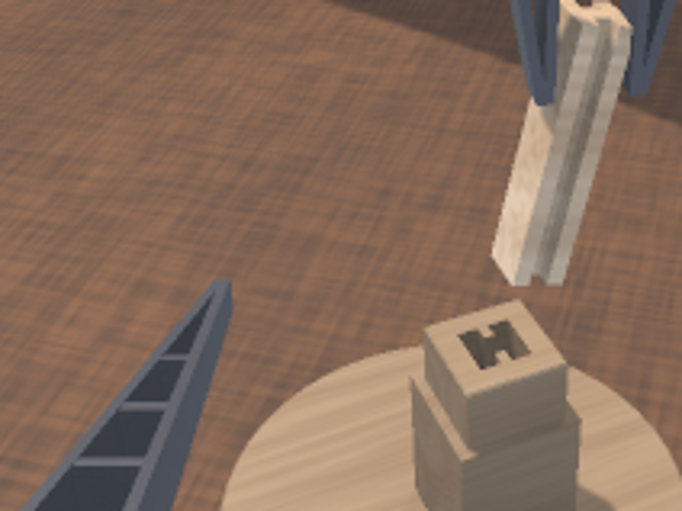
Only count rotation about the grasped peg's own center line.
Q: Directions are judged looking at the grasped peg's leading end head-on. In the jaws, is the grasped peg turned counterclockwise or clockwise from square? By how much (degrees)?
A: clockwise, 10°
